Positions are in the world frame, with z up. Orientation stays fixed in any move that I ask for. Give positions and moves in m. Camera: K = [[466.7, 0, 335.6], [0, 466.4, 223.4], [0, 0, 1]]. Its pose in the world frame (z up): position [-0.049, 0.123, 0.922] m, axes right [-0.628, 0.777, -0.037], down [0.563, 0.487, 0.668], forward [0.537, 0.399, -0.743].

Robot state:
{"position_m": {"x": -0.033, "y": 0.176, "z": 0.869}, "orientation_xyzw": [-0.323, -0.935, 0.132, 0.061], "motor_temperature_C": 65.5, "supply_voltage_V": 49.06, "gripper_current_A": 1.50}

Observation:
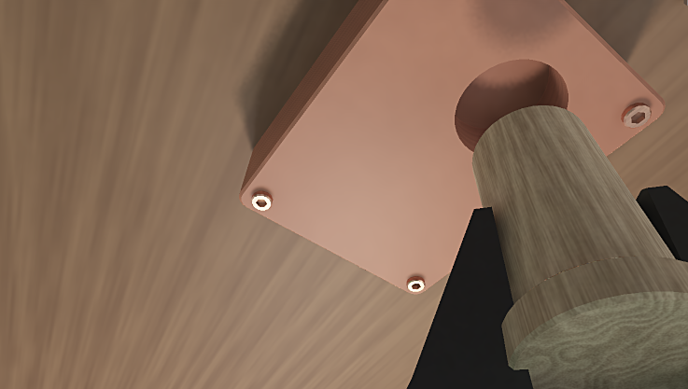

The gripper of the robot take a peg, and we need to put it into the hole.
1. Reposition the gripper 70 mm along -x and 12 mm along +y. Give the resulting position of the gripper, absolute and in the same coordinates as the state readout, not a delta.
{"x": -0.103, "y": 0.188, "z": 0.869}
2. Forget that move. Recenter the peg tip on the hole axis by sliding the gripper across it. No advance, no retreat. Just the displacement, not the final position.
{"x": 0.001, "y": 0.004, "z": 0.000}
